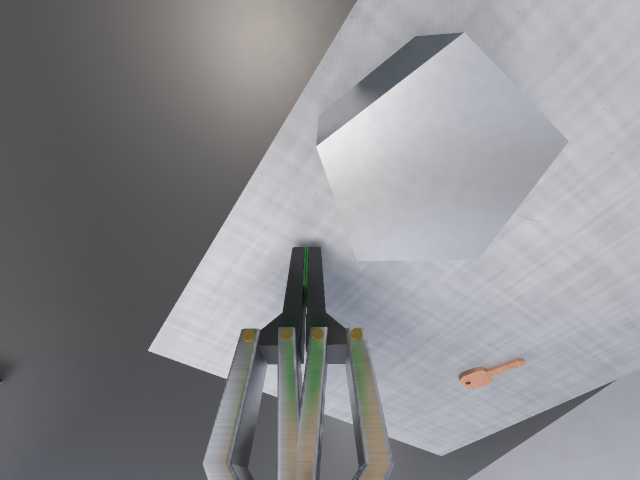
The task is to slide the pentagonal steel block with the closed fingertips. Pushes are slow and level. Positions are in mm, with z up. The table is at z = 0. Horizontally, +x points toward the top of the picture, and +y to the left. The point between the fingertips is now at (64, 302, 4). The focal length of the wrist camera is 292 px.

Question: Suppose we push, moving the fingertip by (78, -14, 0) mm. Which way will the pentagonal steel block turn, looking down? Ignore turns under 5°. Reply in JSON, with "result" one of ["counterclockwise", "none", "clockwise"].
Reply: {"result": "clockwise"}
